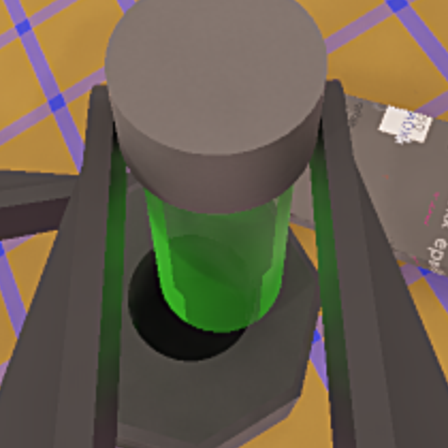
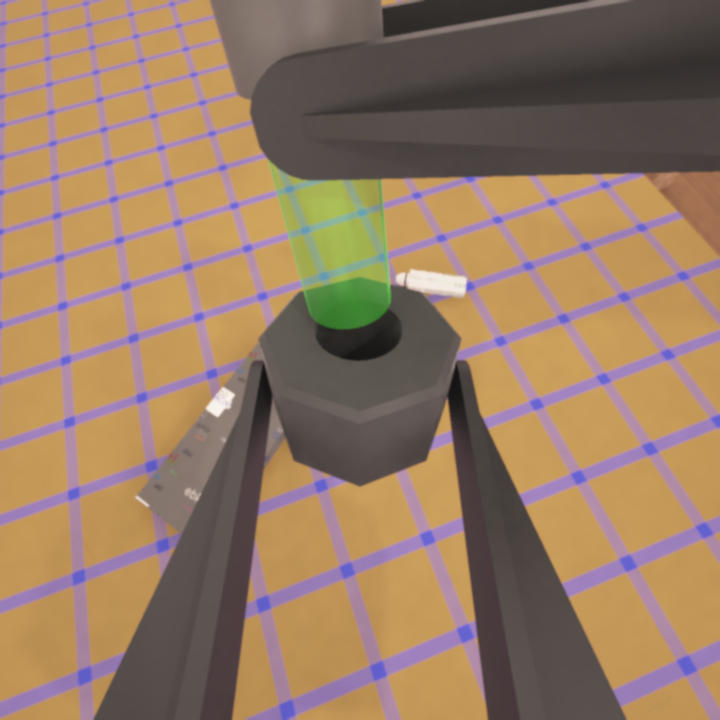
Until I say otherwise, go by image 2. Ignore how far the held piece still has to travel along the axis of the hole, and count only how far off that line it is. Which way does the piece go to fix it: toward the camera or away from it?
Toward the camera, 5.6 mm.

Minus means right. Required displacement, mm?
-2.2 mm

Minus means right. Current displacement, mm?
2.2 mm

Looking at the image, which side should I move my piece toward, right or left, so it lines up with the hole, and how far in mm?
Right, 2.2 mm

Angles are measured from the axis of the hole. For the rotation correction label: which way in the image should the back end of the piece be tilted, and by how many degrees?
Right, 7°

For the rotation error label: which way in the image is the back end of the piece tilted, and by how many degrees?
Left, 7°
